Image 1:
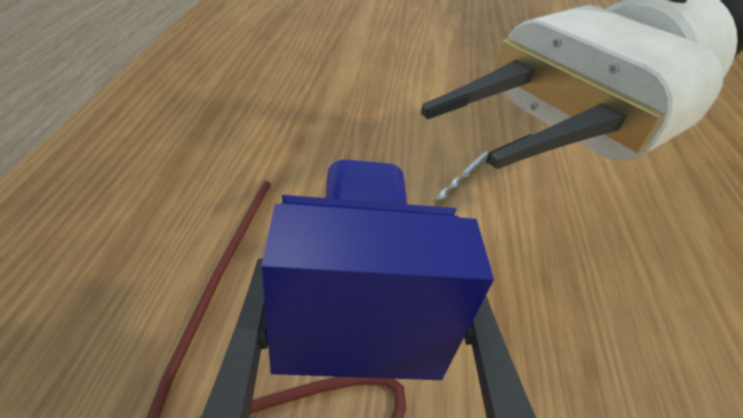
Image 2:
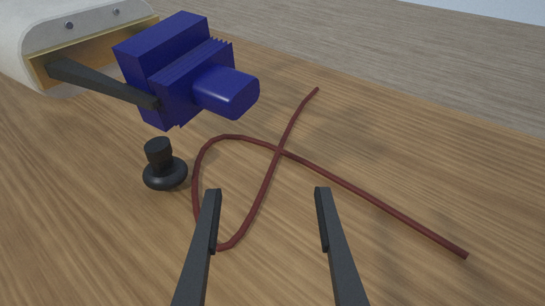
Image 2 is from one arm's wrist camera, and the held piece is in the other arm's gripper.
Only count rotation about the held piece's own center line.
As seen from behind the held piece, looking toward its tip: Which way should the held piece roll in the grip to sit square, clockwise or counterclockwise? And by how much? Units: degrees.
7° counterclockwise
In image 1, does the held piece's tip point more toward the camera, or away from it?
away
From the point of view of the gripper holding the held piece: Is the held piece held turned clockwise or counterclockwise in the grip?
clockwise
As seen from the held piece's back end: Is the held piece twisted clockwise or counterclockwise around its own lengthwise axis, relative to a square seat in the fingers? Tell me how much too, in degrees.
7° clockwise
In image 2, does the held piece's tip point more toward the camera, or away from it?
toward
